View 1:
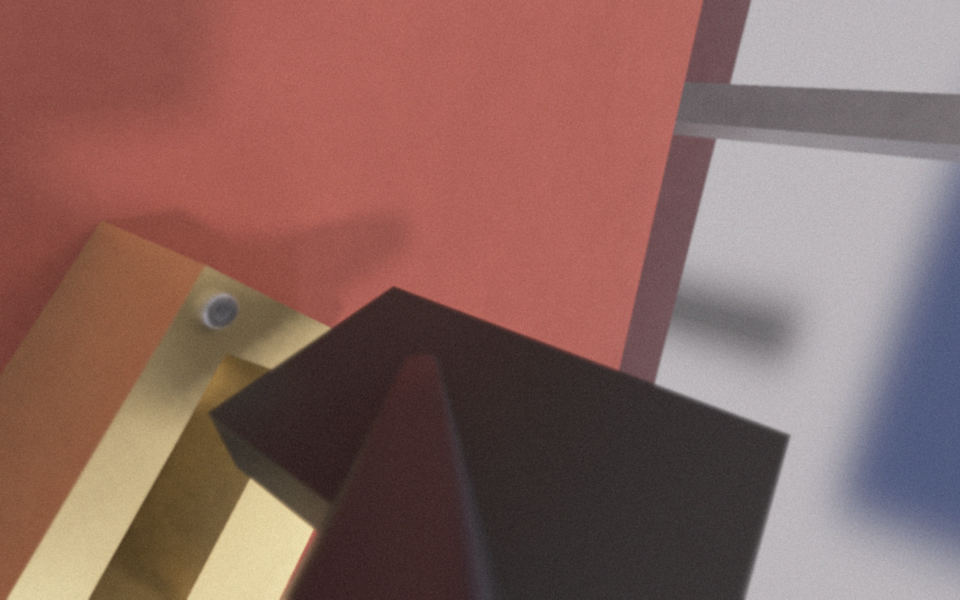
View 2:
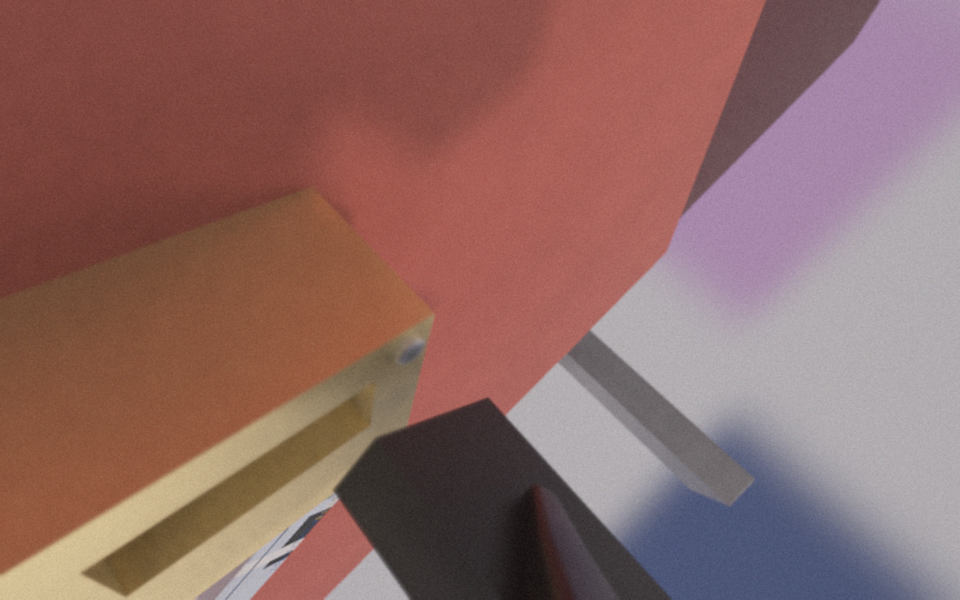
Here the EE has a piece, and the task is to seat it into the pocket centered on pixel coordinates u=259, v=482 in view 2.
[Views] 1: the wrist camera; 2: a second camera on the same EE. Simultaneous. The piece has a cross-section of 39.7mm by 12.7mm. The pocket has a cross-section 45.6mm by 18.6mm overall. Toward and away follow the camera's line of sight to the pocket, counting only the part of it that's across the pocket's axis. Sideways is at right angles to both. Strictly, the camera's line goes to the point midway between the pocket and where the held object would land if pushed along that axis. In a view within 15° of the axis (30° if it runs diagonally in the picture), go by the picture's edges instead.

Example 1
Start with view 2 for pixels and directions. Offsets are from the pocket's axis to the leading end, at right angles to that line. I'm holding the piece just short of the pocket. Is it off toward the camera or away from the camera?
It's off away from the camera.
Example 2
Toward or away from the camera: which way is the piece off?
Away from the camera
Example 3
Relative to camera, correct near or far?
Near
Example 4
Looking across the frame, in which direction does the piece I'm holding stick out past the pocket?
To the right.
